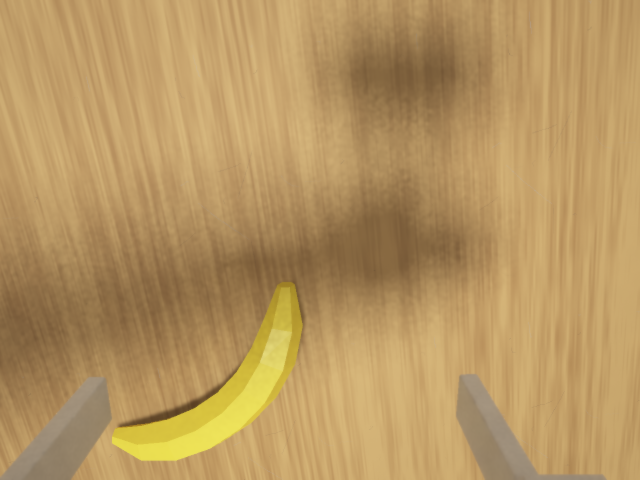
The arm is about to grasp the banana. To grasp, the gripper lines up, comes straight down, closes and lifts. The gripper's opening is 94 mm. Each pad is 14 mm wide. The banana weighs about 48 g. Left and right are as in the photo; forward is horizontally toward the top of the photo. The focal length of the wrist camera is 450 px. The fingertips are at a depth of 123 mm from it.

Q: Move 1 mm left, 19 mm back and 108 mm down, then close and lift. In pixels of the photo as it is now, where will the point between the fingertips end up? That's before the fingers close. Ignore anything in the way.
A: (298, 301)

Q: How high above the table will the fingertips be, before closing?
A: 11 mm

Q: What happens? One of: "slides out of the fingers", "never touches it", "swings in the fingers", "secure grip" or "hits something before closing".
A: slides out of the fingers
